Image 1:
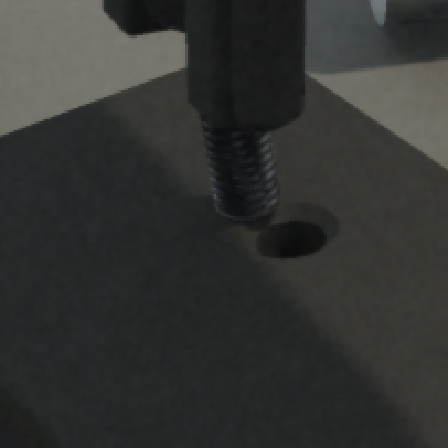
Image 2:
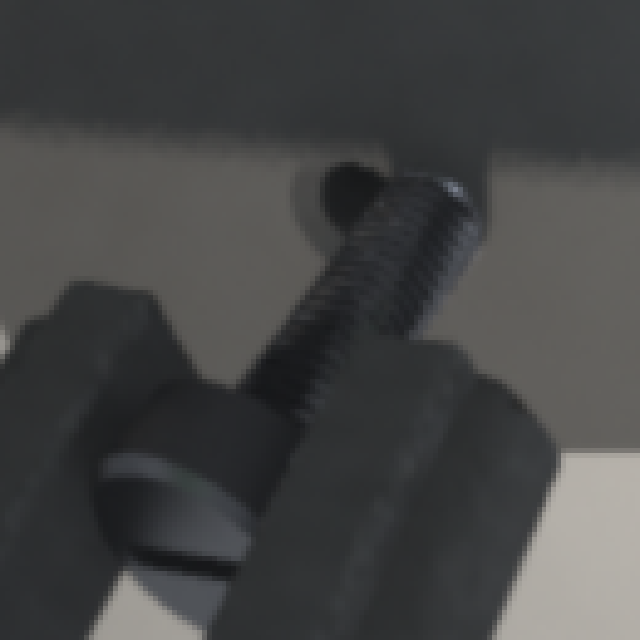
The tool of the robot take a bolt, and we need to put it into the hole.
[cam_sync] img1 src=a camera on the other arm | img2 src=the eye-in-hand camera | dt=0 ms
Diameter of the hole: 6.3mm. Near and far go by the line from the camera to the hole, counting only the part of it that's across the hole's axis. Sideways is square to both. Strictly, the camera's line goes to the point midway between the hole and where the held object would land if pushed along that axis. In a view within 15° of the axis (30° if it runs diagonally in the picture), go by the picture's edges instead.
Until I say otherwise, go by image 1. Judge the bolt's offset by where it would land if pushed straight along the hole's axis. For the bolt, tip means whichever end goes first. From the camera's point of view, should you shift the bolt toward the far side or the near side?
The near side
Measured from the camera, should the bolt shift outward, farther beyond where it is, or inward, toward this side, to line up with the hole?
Inward
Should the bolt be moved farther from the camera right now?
No
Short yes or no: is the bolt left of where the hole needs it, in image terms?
Yes
